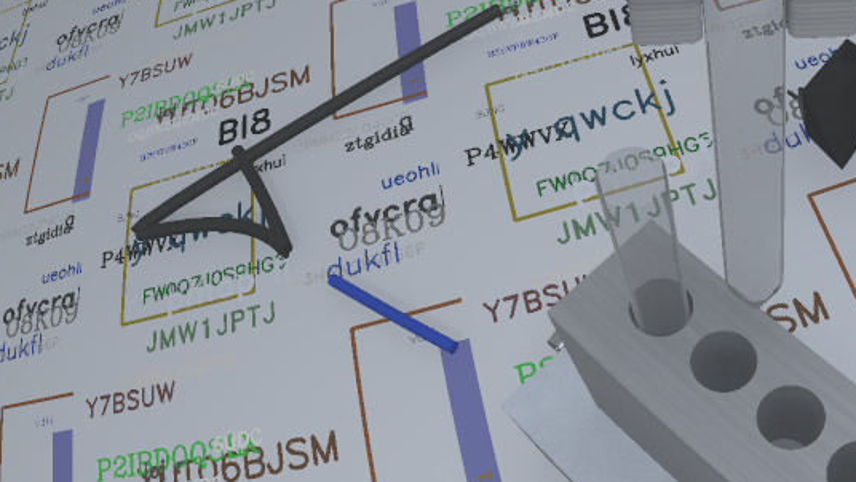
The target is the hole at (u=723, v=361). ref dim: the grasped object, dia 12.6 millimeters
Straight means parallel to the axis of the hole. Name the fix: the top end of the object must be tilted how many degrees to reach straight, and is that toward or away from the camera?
7 degrees toward the camera
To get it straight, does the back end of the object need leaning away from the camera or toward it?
Toward the camera
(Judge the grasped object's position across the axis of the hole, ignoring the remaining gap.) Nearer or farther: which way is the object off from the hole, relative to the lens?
Farther
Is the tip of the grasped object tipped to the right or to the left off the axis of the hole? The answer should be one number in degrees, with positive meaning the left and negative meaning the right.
-1
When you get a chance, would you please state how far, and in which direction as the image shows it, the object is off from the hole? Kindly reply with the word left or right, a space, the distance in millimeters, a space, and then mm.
right 8 mm
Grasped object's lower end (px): [755, 303]
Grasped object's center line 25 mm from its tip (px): [752, 240]
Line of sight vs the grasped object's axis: 31°
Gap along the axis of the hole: 1 mm
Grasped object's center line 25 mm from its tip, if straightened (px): [754, 252]
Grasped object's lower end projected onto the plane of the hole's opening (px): [755, 306]
